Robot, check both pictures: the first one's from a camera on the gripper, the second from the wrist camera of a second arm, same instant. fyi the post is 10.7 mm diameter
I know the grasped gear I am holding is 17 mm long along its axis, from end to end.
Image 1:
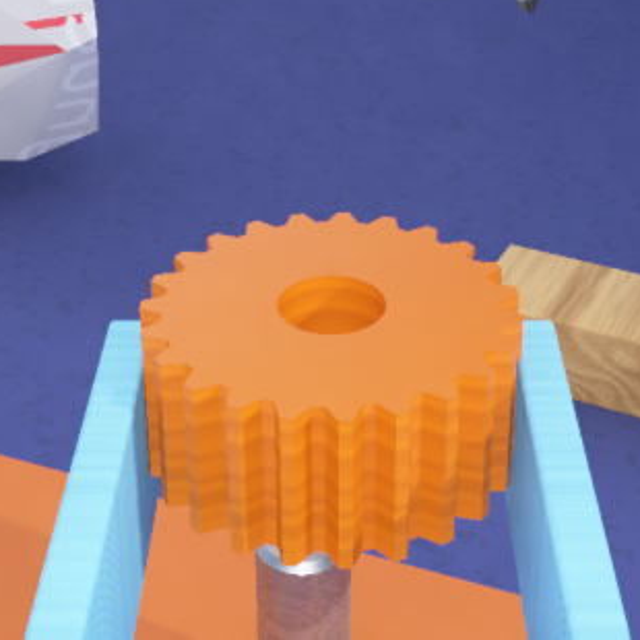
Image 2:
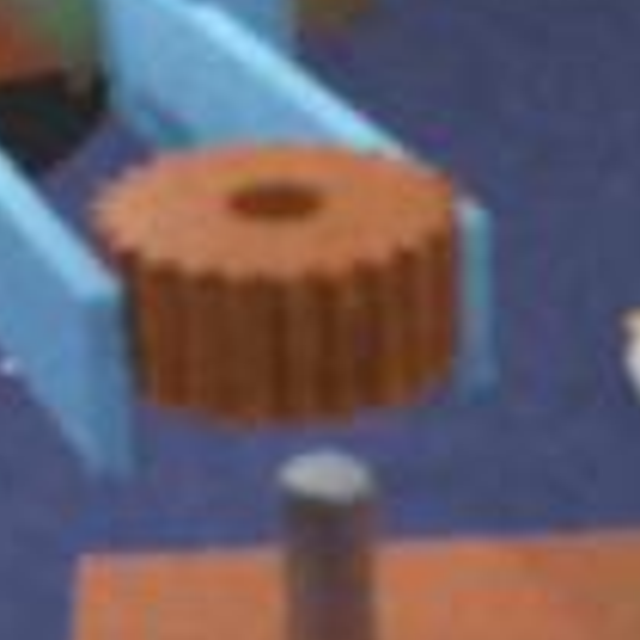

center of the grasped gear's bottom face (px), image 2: (283, 347)
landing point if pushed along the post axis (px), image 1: (332, 550)
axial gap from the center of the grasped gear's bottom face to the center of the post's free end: 14.7 mm
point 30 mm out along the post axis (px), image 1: (299, 301)
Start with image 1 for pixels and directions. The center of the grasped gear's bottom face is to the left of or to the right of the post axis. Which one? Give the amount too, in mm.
3.2 mm right
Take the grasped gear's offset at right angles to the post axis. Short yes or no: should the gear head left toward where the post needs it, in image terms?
Yes
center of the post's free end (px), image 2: (324, 472)
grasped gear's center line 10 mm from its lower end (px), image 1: (331, 359)
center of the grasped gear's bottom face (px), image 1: (332, 439)
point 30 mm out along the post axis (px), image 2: (316, 217)
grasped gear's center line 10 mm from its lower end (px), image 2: (279, 261)
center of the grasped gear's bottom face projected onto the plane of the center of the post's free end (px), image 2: (288, 469)
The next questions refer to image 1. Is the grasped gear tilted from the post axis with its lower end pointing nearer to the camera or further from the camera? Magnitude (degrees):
0.0°
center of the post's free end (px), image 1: (302, 534)
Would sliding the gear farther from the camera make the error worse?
No
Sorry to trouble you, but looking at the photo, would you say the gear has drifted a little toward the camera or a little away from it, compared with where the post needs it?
toward
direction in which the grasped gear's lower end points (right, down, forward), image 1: [0.00, 0.92, 0.39]
